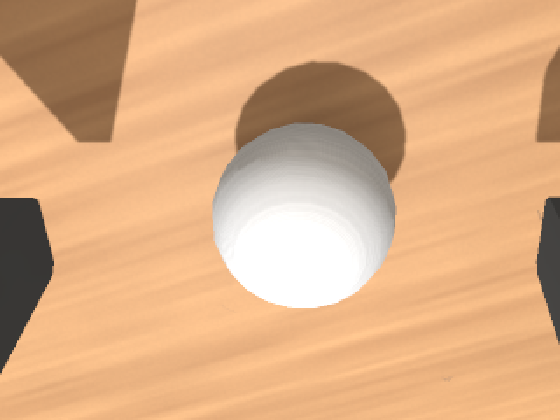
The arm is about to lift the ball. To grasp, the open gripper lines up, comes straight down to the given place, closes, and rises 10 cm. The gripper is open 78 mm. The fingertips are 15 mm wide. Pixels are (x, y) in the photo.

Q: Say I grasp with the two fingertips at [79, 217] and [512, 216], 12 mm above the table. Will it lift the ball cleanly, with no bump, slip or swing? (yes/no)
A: yes
